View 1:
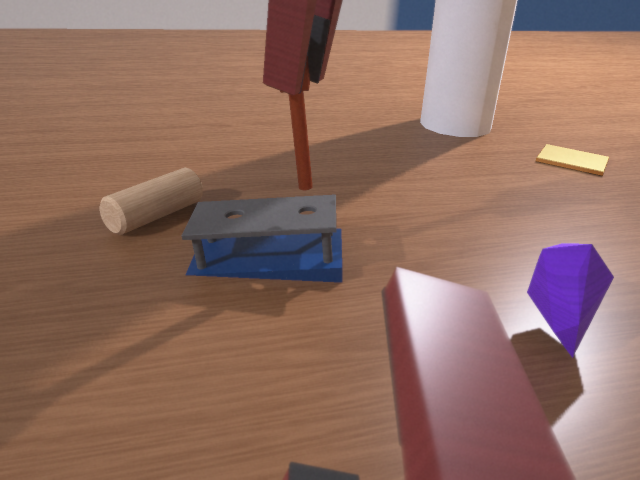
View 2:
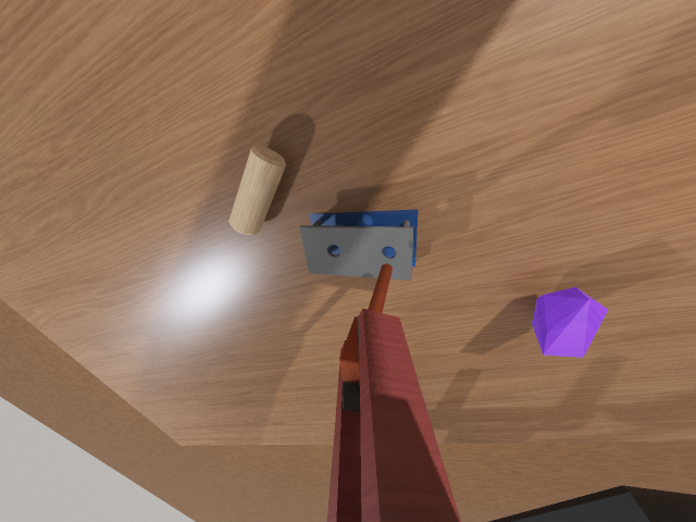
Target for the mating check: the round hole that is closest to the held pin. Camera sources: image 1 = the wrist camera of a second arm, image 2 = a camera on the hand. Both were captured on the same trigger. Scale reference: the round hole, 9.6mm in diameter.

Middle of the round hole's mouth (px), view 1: [306, 210]
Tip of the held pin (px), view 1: [305, 187]
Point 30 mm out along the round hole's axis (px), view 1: [302, 157]
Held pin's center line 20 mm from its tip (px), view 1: [302, 151]
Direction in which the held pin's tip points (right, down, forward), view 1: [0.08, 0.86, 0.50]
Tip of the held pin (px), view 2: [386, 268]
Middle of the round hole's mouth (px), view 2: [388, 253]
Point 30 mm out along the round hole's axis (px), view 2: [381, 277]
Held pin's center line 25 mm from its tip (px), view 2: [380, 292]
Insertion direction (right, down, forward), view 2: [0.27, -0.49, 0.83]
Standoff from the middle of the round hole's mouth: 14.7 mm
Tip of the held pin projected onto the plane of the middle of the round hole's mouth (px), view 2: [389, 257]
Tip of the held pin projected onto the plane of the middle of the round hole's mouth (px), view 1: [308, 212]

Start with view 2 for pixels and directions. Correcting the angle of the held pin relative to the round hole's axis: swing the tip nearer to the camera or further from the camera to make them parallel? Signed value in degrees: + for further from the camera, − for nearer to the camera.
1

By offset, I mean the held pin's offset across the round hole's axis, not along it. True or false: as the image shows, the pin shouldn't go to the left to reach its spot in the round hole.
False

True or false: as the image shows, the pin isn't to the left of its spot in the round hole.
True

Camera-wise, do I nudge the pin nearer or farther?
nearer
